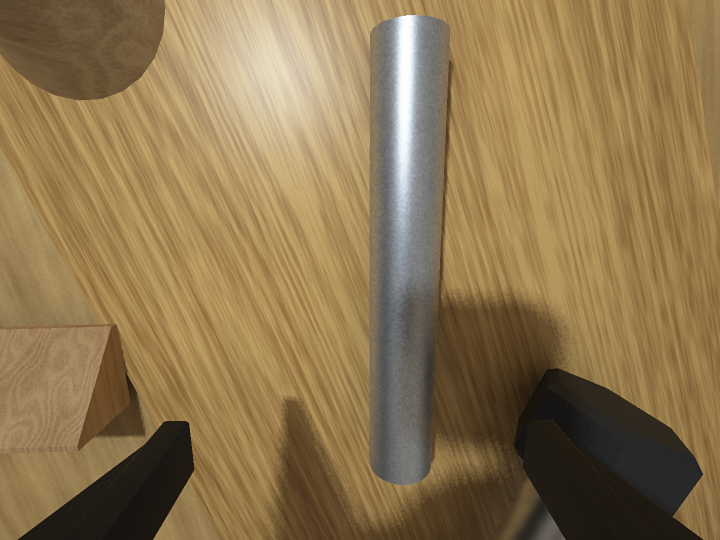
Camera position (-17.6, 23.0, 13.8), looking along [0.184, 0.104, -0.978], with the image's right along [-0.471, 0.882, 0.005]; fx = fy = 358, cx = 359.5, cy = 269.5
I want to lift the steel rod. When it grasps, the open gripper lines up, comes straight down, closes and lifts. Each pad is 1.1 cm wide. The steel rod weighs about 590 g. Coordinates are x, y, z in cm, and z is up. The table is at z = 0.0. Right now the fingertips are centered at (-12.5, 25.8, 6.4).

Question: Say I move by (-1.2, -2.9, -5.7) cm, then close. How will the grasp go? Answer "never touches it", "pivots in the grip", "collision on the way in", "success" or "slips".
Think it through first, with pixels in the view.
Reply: Open fingertips: (200, 284) and (407, 283)
Their height above the table: 0.7 cm
Way in: a finger hits the steel rod at (416, 313).
Answer: collision on the way in
